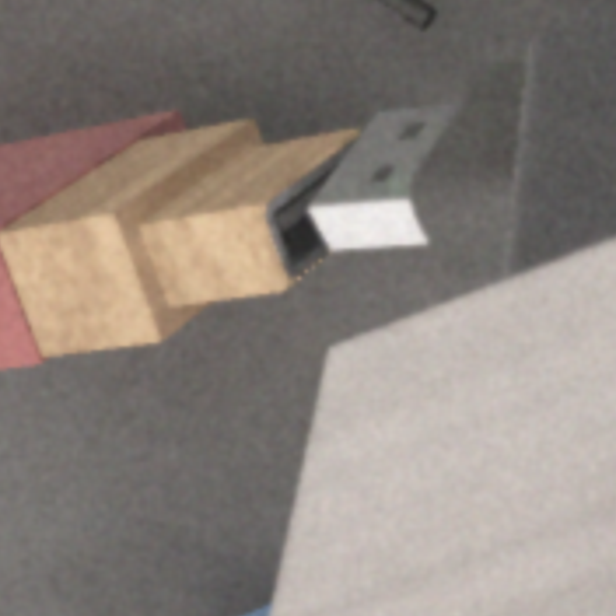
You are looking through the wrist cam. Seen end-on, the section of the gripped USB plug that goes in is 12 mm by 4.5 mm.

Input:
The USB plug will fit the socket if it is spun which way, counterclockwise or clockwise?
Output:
clockwise
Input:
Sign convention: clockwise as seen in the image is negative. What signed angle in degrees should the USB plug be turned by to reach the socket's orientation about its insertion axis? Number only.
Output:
-15.1
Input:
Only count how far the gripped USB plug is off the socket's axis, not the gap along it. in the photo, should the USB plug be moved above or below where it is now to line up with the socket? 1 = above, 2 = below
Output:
2
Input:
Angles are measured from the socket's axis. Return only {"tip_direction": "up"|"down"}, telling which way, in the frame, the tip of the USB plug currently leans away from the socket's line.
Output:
{"tip_direction": "up"}
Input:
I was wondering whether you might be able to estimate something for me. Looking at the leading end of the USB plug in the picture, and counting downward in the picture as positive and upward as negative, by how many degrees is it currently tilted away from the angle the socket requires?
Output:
-3.5°
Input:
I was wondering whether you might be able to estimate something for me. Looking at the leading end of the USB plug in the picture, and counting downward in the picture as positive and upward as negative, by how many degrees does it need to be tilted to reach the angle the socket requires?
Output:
+3.5°
